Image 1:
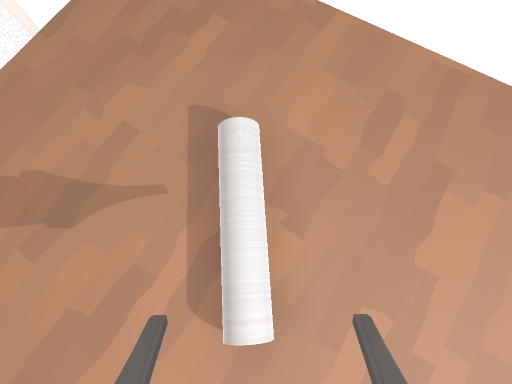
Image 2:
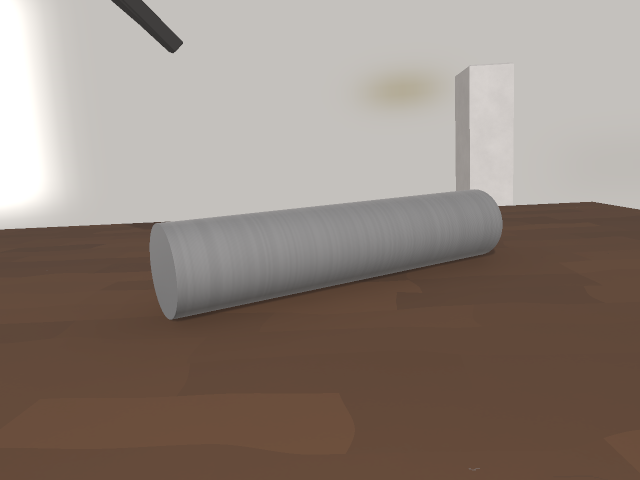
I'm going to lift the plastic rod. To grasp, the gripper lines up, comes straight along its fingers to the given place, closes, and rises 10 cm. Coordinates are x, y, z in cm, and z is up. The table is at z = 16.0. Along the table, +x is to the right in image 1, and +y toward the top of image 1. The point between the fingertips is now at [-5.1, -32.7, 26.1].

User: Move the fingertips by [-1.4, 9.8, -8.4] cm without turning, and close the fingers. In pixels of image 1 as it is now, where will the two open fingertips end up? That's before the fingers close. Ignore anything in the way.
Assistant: [190, 175] and [292, 174]

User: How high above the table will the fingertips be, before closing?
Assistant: 1.8 cm

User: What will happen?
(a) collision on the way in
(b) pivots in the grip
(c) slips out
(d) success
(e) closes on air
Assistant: d
